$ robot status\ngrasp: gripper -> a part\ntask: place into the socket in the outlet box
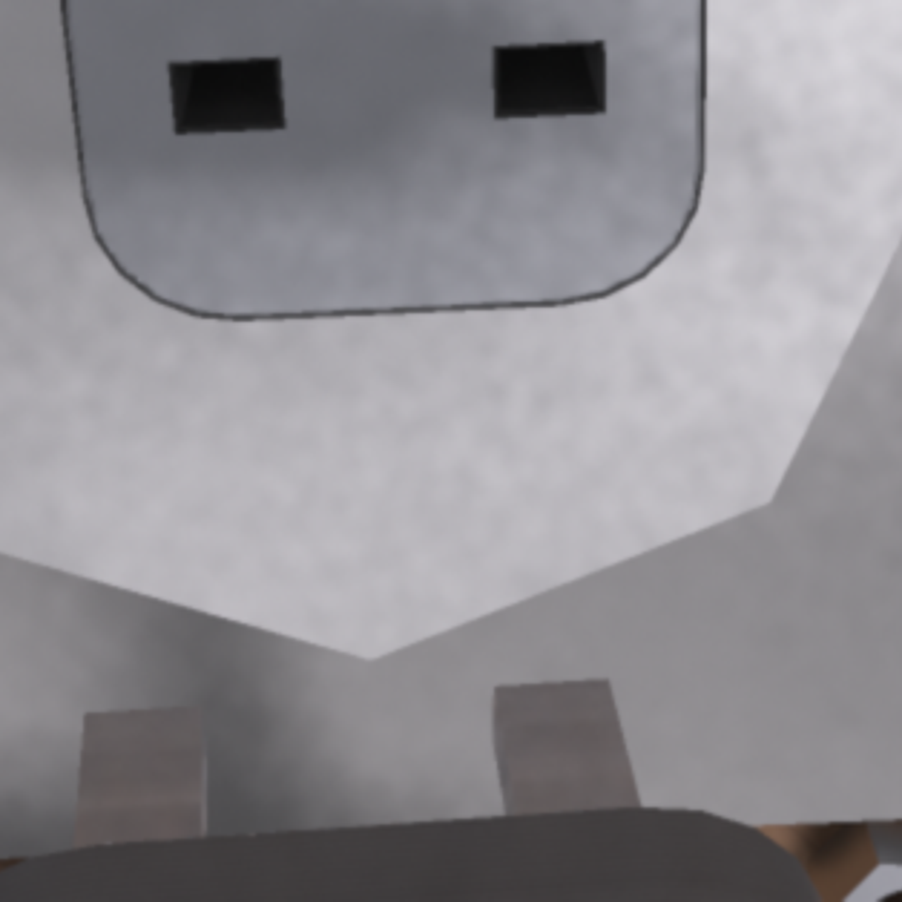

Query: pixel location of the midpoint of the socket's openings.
(388, 88)
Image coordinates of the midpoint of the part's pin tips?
(348, 717)
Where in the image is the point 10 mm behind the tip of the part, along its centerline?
(361, 860)
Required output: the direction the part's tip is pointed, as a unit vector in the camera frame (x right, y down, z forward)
[-0.08, -0.42, 0.90]
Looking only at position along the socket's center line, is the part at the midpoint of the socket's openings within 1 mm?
No
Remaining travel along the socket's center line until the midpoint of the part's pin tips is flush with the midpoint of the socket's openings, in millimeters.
38 mm
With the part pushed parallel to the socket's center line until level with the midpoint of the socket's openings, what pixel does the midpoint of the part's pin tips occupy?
(354, 369)
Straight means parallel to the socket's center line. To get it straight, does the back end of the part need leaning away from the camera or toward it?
Toward the camera
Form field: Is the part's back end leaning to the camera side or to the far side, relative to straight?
The back end leans 4° to the far side.
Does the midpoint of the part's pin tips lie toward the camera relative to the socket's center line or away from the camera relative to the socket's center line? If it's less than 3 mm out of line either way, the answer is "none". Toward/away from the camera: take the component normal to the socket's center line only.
Away
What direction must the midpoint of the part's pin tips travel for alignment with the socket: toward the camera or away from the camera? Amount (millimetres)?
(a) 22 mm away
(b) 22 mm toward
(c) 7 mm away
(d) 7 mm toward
b
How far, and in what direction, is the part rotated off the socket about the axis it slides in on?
2 degrees clockwise
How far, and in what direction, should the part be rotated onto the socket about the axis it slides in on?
2 degrees counterclockwise
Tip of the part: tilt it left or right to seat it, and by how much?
Right by 4°
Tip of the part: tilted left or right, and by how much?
Left by 4°
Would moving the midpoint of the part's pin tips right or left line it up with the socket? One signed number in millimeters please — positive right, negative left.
2
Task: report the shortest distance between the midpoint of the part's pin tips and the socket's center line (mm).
22 mm
